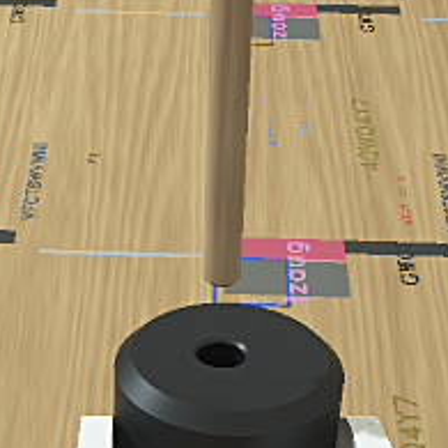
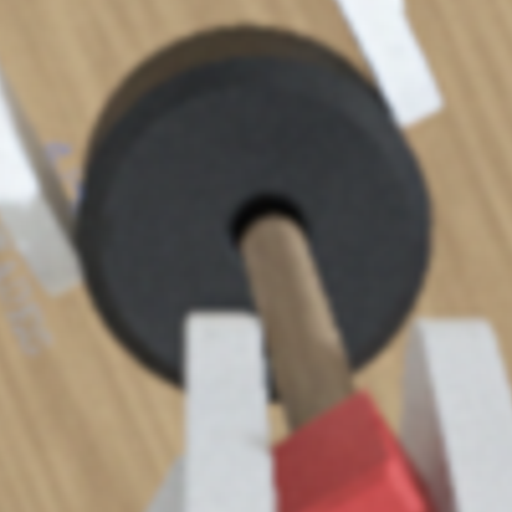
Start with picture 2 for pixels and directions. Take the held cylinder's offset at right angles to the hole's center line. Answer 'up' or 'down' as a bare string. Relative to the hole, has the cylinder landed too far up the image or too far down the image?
up

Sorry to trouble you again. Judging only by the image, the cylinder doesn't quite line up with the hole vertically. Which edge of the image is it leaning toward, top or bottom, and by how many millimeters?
Top, 1 mm

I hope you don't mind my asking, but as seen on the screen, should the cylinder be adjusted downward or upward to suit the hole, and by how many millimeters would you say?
Downward, 1 mm
